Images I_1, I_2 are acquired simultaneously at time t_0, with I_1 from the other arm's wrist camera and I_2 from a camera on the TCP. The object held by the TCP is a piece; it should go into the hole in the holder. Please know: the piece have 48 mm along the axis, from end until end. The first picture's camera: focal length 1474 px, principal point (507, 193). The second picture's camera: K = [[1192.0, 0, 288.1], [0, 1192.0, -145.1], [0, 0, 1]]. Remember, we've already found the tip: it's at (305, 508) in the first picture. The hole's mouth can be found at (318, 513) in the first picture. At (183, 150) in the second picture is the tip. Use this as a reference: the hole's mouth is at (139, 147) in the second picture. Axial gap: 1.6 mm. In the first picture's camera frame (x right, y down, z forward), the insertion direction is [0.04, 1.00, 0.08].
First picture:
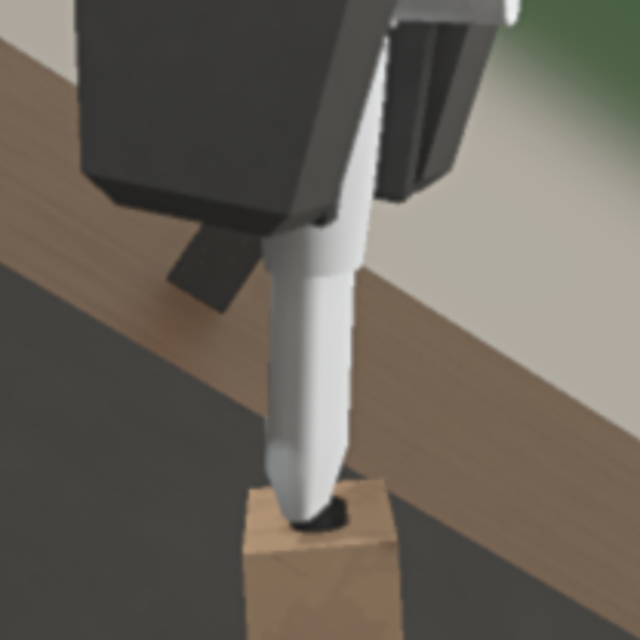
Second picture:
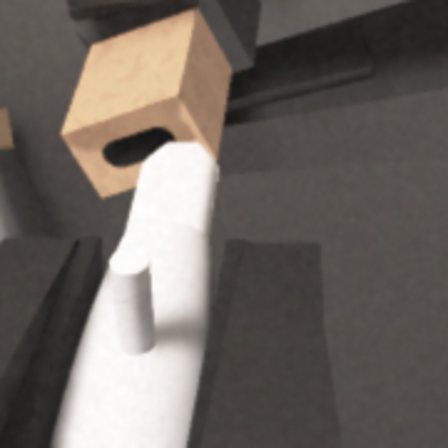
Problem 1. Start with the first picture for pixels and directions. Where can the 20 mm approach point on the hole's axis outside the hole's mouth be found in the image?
(298, 141)
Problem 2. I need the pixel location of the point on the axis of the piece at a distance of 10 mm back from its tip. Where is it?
(312, 315)
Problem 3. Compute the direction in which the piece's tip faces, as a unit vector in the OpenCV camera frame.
[-0.05, 0.99, 0.14]
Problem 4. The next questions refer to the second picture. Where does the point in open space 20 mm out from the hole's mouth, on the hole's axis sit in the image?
(93, 327)
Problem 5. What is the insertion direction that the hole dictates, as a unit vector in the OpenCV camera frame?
[0.05, -0.44, 0.90]
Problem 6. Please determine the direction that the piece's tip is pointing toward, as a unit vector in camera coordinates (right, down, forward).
[0.03, -0.34, 0.94]
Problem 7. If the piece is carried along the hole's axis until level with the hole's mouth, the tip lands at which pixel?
(186, 138)
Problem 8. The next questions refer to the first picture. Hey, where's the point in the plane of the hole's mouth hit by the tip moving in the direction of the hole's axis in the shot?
(307, 539)
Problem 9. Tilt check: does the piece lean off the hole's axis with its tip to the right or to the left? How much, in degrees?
Left, 4.8 degrees
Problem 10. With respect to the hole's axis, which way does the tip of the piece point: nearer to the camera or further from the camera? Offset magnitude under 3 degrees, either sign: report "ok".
Further
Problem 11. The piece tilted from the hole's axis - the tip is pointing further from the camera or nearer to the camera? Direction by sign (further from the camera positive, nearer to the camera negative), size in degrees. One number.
+3.8
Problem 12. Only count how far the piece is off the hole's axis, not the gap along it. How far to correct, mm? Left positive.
-0.7 mm
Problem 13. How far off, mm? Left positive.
0.7 mm
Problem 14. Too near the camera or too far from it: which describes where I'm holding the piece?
Too near the camera.
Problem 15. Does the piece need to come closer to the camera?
No.
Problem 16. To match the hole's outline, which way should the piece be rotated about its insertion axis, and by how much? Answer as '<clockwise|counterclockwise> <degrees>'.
counterclockwise 22.9
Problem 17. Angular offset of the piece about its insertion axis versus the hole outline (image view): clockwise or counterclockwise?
clockwise
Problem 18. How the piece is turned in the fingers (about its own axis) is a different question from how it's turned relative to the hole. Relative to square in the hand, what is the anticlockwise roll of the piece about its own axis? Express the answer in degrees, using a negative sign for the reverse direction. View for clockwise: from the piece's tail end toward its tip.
+0.1
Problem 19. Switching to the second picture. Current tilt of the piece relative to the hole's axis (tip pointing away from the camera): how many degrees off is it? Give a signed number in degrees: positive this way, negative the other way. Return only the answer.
+6.1
